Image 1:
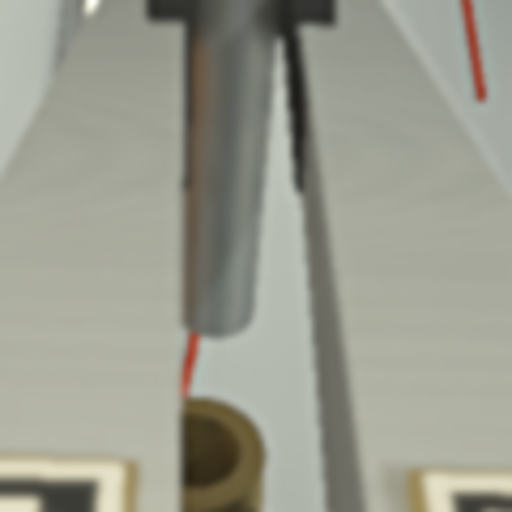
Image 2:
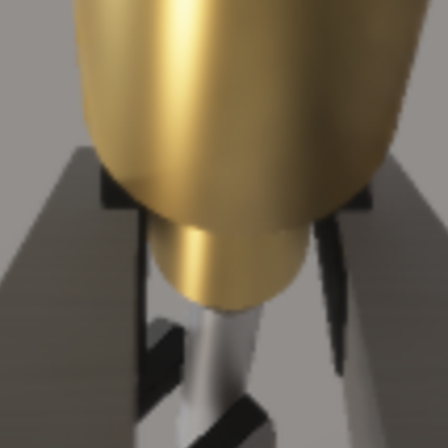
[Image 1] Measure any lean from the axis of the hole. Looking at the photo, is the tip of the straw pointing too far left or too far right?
It's pointing too far left.

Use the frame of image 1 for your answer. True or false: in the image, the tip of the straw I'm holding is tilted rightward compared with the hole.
False

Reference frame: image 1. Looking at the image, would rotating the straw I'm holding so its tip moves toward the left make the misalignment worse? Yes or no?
Yes

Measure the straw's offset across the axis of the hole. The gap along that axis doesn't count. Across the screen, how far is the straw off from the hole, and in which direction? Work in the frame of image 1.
2.3 mm to the right

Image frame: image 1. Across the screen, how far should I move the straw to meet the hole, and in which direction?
2.3 mm to the left

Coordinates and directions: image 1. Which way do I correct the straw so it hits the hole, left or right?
left

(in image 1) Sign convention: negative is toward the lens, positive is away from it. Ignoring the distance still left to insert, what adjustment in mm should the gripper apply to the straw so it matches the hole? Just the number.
-3.4

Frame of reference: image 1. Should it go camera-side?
Yes.
